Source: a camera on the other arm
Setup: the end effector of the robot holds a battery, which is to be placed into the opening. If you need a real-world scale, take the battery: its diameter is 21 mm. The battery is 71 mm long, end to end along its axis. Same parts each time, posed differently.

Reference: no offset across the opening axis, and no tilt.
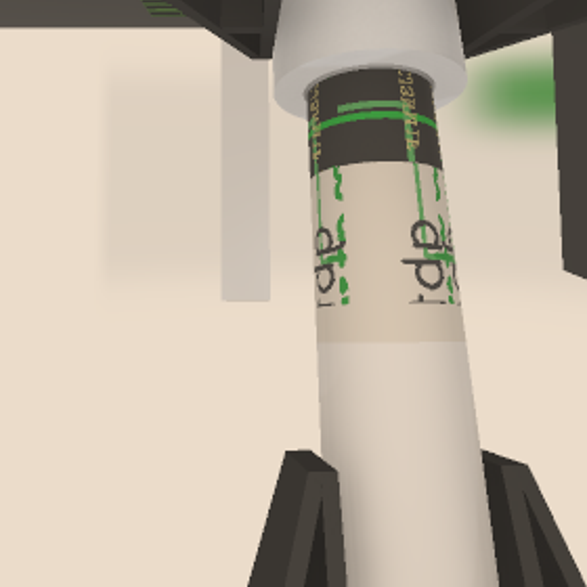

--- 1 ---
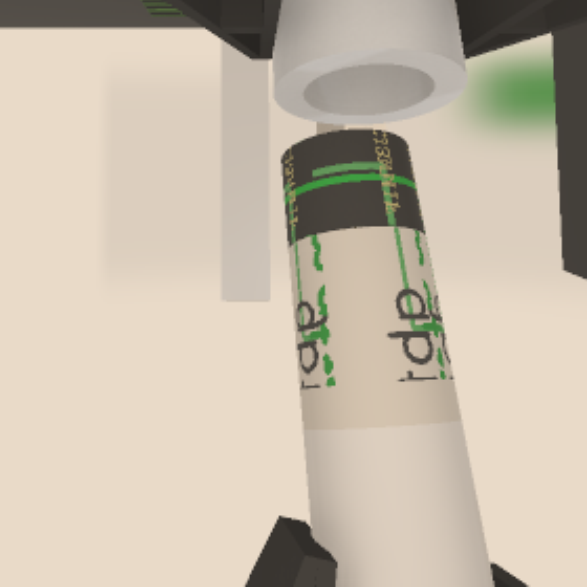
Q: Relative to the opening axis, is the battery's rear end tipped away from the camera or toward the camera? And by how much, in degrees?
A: 5 degrees toward

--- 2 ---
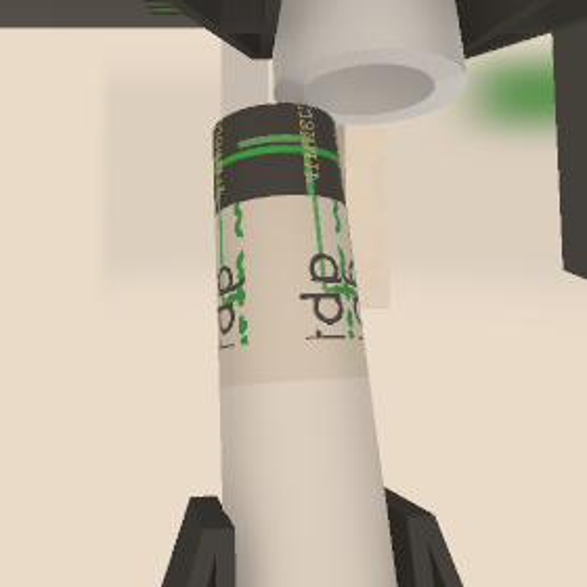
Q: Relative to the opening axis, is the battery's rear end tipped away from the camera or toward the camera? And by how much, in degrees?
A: 4 degrees toward

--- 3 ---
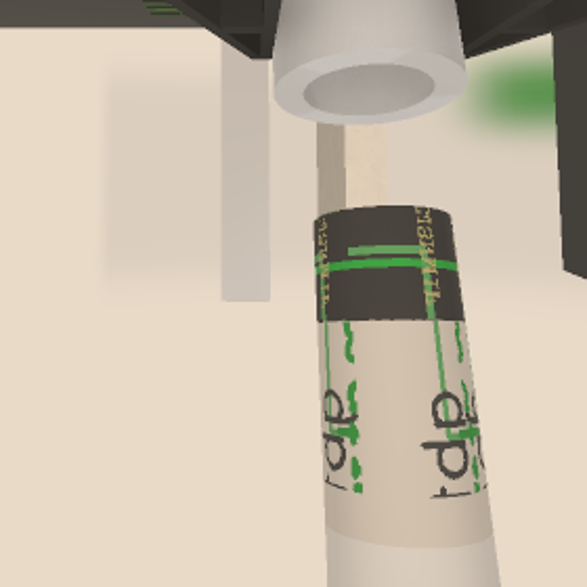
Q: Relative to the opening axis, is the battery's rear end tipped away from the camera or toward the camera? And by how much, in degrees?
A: 0 degrees

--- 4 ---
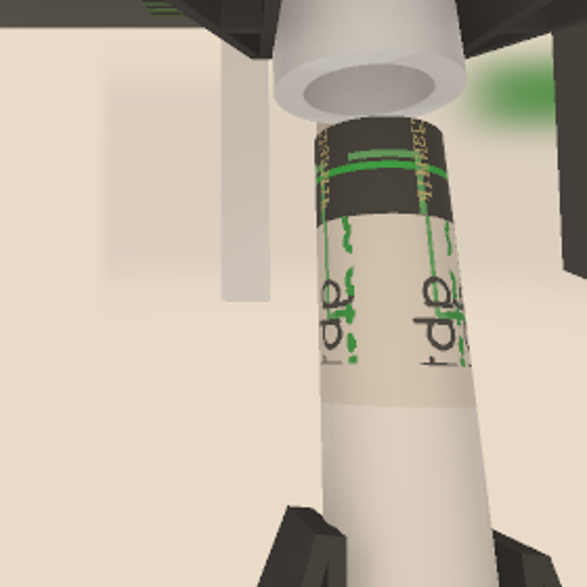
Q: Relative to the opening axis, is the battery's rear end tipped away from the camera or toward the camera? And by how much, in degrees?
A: 2 degrees toward

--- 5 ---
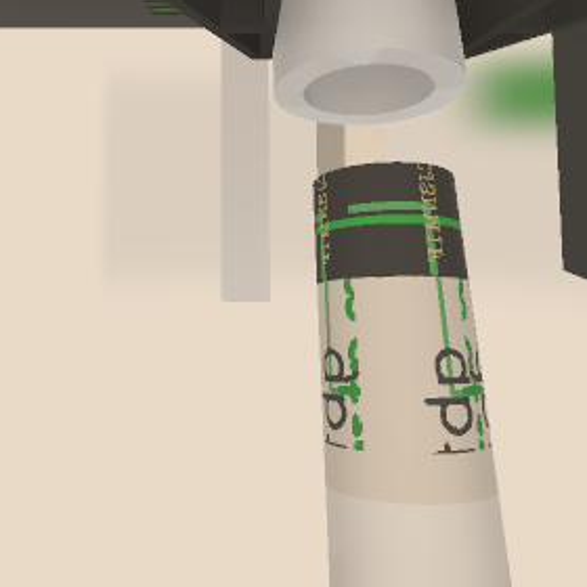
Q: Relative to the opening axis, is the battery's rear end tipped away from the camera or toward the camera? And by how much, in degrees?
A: 0 degrees

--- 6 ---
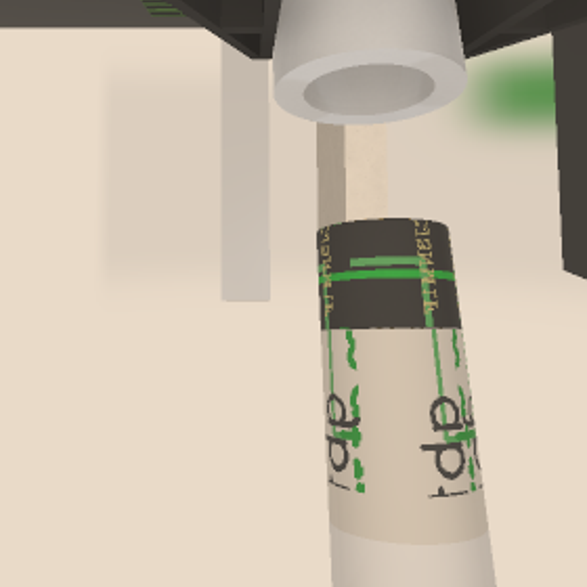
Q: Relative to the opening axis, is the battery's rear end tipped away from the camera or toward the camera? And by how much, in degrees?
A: 0 degrees

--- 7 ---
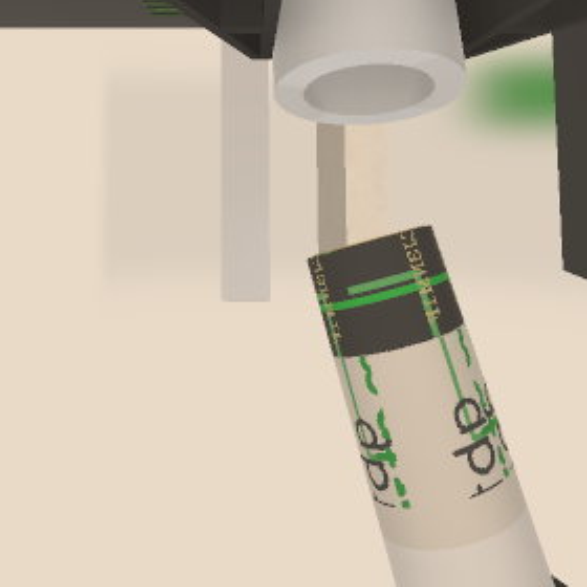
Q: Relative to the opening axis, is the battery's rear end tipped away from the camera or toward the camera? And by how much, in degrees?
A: 8 degrees away
